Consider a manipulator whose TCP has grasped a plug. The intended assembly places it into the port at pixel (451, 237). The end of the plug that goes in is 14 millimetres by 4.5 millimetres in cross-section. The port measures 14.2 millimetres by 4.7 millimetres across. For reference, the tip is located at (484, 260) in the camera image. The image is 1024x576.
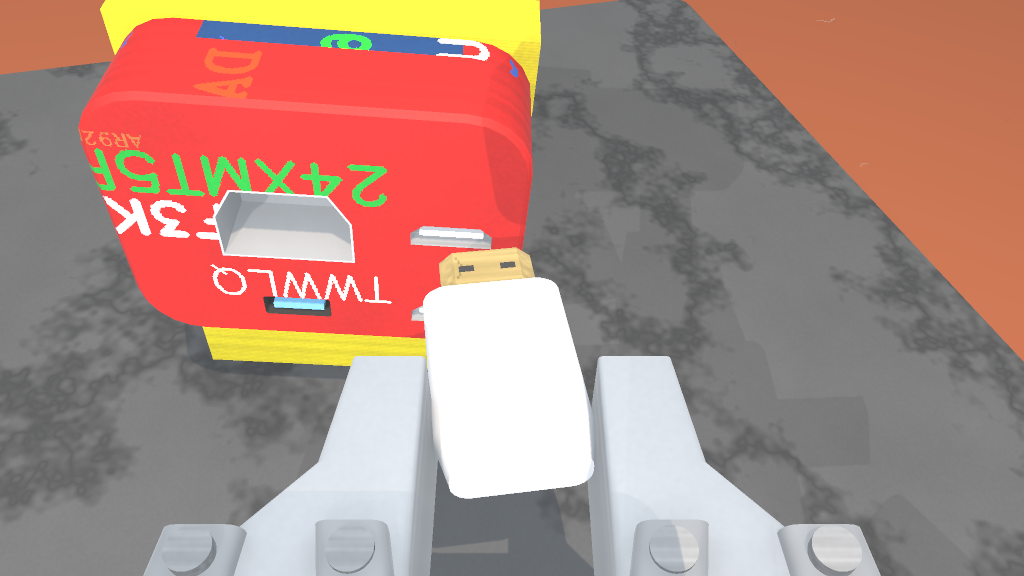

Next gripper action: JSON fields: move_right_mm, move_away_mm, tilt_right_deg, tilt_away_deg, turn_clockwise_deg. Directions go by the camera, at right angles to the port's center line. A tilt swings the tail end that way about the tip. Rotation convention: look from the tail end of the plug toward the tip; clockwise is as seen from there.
{"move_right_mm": -5.6, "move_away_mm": 10.5, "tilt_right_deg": -7, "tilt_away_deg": 9, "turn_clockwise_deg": 5}

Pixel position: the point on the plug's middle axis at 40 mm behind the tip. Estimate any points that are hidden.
(521, 473)

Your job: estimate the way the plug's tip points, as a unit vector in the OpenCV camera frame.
[-0.13, -0.64, 0.75]

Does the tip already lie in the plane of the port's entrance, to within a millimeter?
no

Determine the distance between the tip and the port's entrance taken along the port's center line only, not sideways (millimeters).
15 mm

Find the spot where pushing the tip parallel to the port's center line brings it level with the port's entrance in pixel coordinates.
(486, 194)
